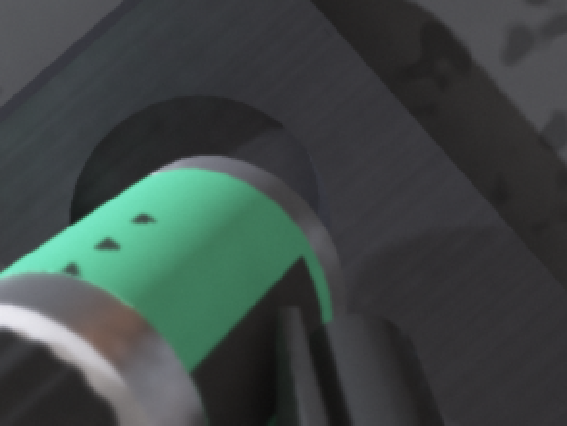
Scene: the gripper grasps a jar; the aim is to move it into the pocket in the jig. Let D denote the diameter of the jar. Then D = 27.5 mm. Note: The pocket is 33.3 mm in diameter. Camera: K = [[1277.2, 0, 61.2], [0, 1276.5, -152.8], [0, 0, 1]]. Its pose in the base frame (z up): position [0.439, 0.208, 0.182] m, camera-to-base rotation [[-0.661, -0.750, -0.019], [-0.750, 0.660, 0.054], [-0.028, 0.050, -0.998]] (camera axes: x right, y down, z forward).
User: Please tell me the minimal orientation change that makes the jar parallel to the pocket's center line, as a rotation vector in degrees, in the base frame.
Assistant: [21, -18, 0]
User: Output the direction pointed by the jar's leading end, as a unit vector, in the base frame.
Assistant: [-0.29, -0.35, -0.89]
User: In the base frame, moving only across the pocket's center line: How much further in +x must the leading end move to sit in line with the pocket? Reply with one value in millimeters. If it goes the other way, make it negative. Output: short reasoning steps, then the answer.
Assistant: Move right ≈ -2.2 mm, along [-0.46, -0.89, 0.00]
Move away from the camera ≈ 0.9 mm, along [-0.89, 0.46, 0.00]
x: -2.2 × -0.46 + 0.9 × -0.89 = 0.2 mm
Final answer: +0.2
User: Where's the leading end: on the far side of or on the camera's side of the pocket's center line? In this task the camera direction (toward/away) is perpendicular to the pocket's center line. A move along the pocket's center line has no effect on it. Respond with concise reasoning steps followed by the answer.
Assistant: Leading end at [231, 272], pocket at [199, 224]
Gap along the axis ≈ 19.9 mm
Pushed straight in, it lands at [214, 213]
Its miss has a component of 6.9 px towards the camera
Scale that way ≈ 7.71 px/mm
Offset = 6.9 / 7.71 = 0.9 mm
Final answer: Camera's side
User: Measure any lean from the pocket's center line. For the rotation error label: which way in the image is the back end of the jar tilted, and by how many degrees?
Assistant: Left, 26°
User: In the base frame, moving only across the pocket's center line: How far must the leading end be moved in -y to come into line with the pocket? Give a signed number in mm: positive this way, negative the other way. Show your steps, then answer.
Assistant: Move right ≈ -2.2 mm, along [-0.46, -0.89, 0.00]
Move away from the camera ≈ 0.9 mm, along [-0.89, 0.46, 0.00]
y: -2.2 × -0.89 + 0.9 × 0.46 = 2.4 mm
Final answer: -2.4
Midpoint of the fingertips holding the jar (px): [65, 364]
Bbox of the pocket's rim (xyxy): [70, 96, 330, 351]
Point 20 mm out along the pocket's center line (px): [214, 285]
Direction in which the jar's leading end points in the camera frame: [0.48, -0.05, 0.88]
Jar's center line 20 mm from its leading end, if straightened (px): [252, 352]
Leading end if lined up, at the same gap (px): [213, 285]
